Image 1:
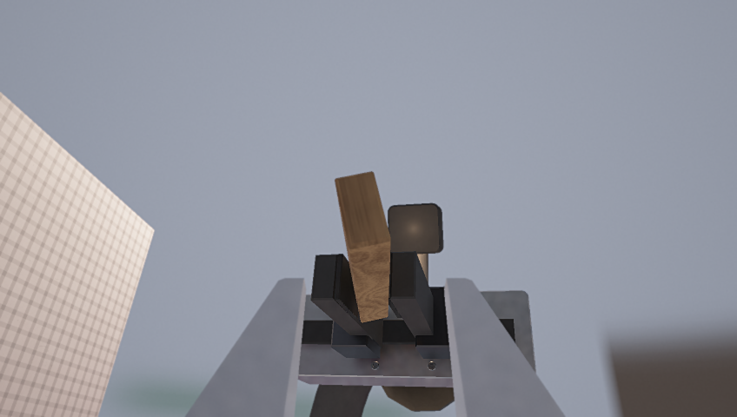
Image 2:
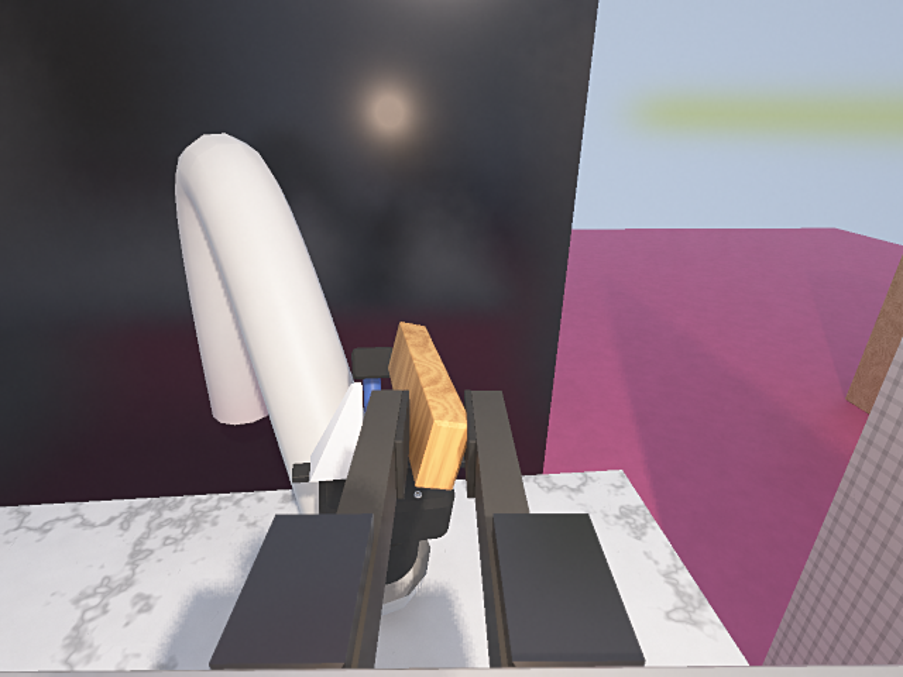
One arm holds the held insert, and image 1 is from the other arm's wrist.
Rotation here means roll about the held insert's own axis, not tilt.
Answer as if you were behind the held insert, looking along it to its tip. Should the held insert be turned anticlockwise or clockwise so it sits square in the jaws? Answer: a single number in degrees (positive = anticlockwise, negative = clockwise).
15
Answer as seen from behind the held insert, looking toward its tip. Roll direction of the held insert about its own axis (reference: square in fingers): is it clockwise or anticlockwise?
clockwise
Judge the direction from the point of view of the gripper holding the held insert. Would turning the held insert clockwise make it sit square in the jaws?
no
